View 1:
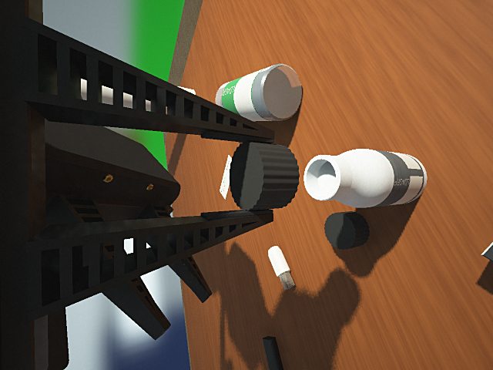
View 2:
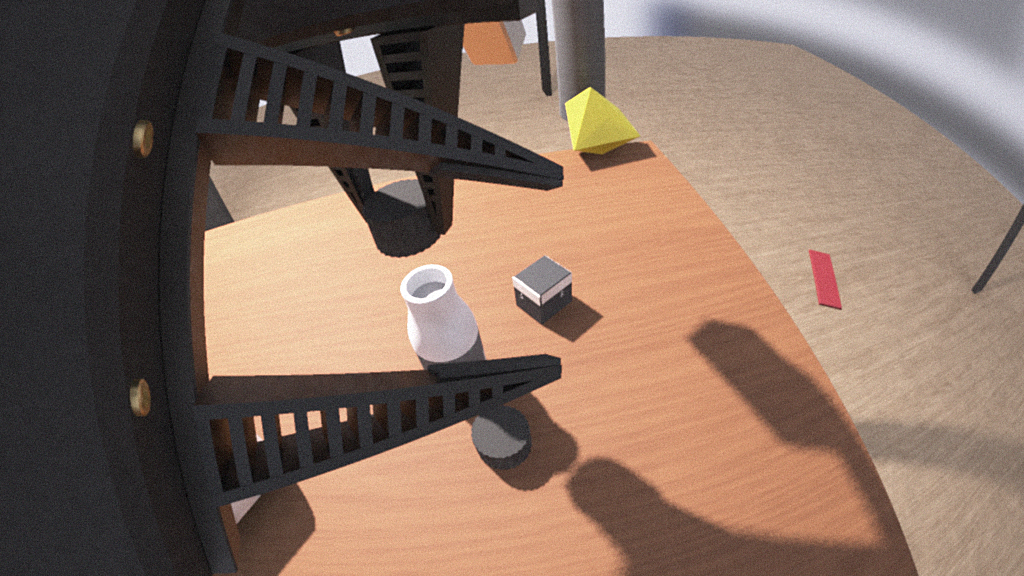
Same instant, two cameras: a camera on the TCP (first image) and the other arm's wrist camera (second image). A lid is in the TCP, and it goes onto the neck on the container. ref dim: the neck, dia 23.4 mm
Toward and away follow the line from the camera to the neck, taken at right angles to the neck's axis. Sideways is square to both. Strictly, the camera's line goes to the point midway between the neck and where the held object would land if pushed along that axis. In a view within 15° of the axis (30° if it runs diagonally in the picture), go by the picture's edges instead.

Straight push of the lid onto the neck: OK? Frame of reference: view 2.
Yes. It's lined up and straight, so guide it straight on.
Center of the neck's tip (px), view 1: [319, 177]
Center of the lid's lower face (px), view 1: [277, 176]
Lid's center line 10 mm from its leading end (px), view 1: [258, 176]
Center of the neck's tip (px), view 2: [426, 282]
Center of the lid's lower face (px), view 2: [409, 234]
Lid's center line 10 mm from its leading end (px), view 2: [402, 214]
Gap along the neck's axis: 27 mm
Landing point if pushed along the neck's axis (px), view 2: [425, 282]
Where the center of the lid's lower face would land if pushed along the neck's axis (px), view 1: [319, 177]
